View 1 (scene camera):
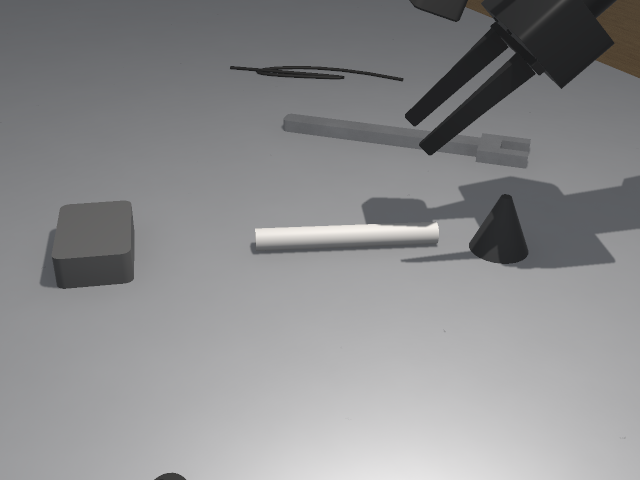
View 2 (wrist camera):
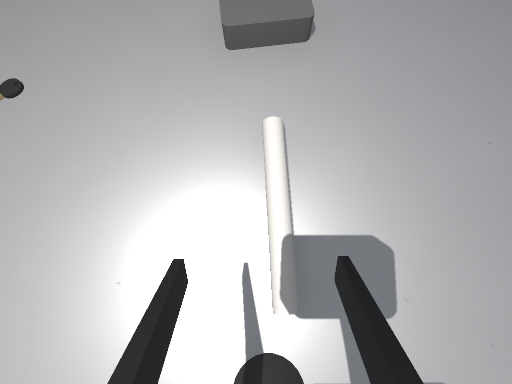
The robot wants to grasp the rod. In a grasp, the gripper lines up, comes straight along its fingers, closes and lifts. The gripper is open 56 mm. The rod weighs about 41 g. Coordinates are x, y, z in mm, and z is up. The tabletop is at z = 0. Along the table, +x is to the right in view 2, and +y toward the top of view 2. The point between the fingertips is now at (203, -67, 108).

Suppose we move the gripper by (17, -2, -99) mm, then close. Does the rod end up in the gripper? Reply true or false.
true

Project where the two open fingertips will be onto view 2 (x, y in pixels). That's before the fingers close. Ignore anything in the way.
(246, 273) and (321, 272)
